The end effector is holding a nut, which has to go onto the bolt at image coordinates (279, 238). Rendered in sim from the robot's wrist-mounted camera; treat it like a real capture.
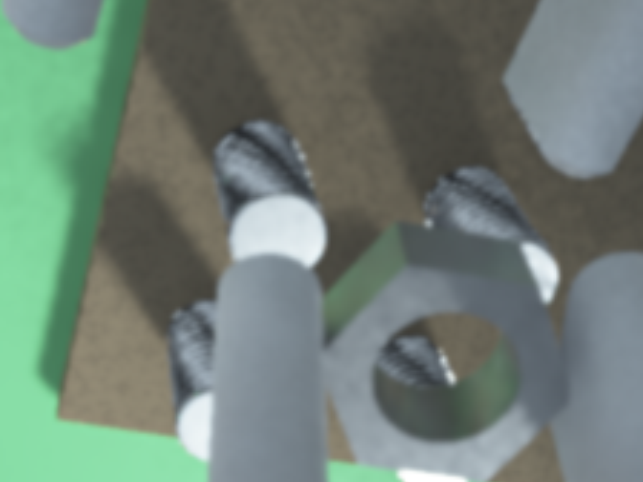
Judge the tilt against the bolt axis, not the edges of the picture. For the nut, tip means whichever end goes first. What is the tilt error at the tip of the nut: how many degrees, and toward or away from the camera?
6.4° away from the camera
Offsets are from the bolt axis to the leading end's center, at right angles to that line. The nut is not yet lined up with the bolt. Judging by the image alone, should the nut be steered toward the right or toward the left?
Toward the left
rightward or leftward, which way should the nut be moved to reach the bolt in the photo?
leftward
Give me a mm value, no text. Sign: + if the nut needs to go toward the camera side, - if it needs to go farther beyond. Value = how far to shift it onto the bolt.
-4.5
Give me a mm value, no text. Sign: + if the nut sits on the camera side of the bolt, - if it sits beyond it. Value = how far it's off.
4.5
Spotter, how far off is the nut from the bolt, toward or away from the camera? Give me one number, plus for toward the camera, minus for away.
+4.5 mm
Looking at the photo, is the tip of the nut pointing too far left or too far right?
It's pointing too far right.
